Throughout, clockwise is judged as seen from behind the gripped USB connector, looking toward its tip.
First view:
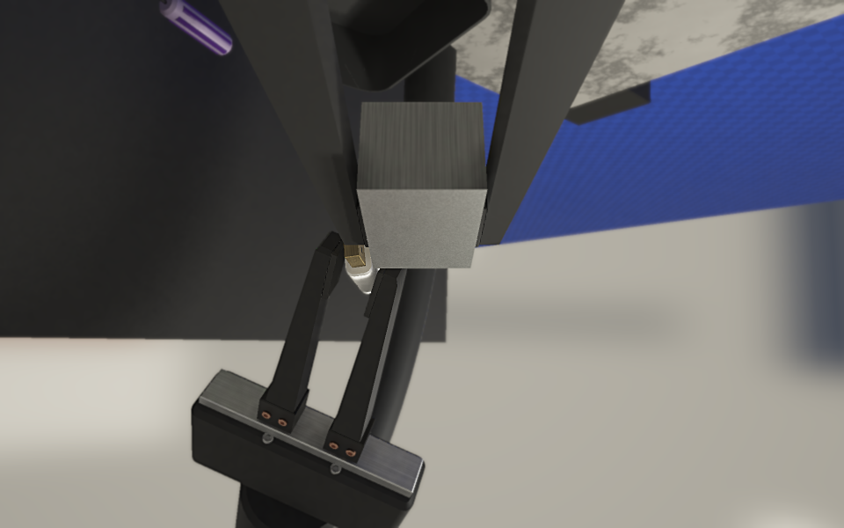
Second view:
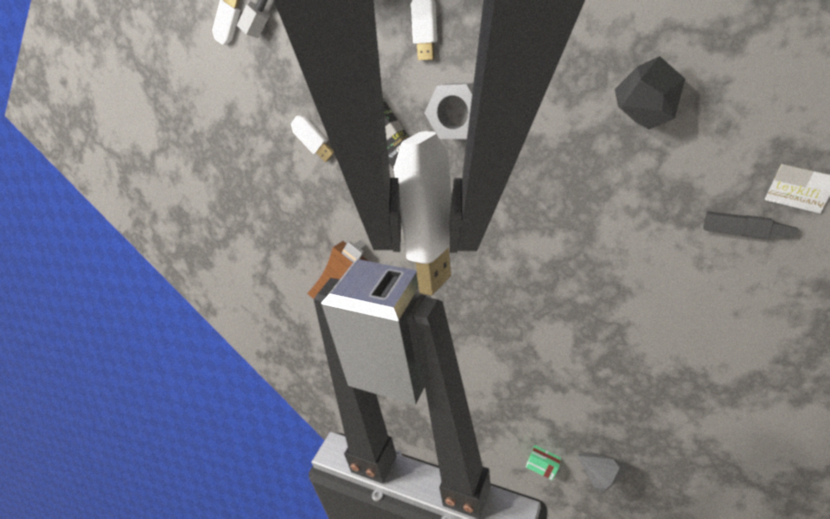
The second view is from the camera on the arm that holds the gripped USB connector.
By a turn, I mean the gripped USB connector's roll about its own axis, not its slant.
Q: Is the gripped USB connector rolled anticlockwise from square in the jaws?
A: no
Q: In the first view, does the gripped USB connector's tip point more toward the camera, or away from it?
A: toward
